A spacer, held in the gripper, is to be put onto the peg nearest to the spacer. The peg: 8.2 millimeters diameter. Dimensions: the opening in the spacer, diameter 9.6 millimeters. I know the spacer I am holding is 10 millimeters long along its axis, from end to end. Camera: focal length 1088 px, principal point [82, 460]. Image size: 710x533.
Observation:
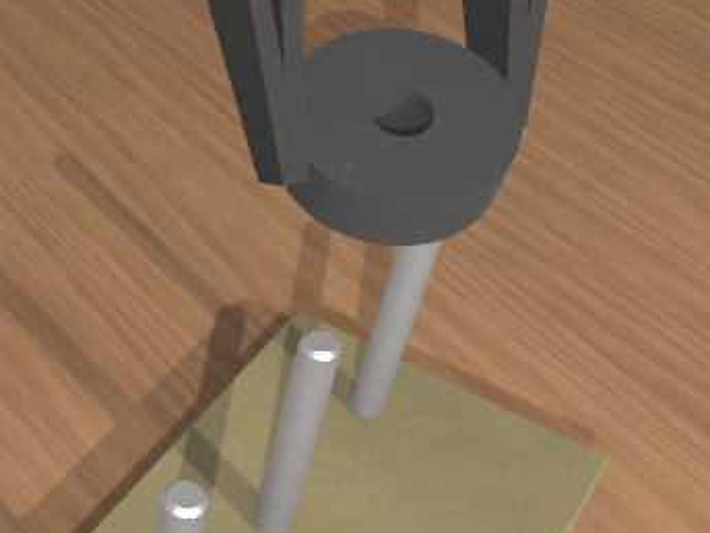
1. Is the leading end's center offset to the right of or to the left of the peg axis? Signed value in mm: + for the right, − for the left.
2

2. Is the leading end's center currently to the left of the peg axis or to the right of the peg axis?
right

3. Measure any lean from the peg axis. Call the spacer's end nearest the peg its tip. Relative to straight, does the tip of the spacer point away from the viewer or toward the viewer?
away

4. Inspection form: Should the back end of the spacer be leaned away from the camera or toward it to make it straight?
The back end should be leaned 14° away from the camera.

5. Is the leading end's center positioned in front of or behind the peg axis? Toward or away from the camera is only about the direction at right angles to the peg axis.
in front

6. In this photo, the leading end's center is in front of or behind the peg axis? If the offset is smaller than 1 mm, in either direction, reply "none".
in front
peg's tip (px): [321, 341]
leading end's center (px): [386, 157]
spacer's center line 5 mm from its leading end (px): [394, 134]
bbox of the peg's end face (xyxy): [305, 330, 337, 352]
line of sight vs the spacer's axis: 44 degrees
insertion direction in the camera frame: [-0.03, 0.65, 0.76]
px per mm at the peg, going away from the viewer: 3.5
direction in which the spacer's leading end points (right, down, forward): [0.01, 0.45, 0.89]
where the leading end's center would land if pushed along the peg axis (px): [331, 354]
